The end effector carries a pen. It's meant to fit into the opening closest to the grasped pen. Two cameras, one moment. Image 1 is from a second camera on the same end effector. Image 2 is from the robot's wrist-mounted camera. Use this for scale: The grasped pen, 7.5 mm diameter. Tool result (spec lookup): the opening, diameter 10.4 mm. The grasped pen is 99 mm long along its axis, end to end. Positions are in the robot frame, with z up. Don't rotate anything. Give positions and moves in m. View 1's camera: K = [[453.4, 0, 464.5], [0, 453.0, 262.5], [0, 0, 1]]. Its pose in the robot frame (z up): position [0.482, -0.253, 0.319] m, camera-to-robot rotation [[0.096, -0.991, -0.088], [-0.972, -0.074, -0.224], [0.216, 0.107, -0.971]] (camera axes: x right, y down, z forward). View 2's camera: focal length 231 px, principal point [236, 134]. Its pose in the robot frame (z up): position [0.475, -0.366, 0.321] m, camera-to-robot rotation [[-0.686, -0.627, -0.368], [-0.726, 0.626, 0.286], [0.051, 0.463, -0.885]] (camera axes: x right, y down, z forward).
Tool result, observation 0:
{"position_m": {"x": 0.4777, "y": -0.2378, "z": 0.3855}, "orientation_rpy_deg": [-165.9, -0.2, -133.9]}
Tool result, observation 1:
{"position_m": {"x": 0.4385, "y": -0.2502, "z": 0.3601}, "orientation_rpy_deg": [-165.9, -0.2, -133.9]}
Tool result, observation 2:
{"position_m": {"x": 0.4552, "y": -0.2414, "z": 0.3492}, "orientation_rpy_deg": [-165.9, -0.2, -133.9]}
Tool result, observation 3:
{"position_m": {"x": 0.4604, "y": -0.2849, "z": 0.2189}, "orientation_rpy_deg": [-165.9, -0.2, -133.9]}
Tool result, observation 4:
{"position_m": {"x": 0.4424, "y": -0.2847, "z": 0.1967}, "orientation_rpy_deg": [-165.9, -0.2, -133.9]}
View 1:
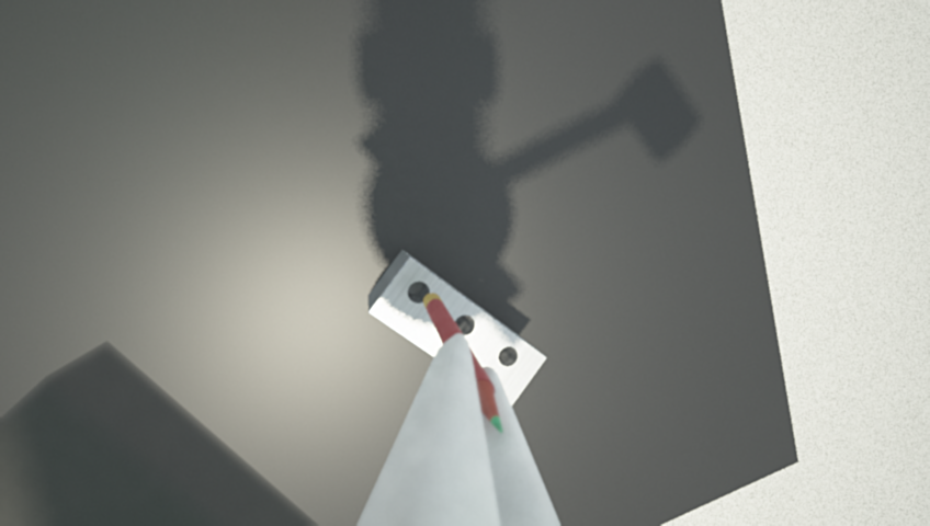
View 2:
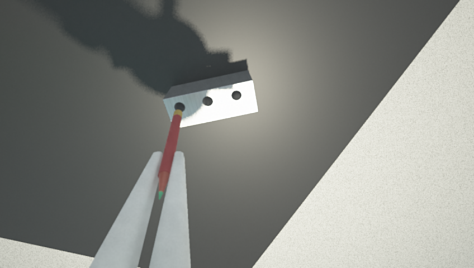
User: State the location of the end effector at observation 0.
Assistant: {"x": 0.4777, "y": -0.2378, "z": 0.3855}
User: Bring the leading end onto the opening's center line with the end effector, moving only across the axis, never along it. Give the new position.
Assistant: {"x": 0.4424, "y": -0.2815, "z": 0.1967}
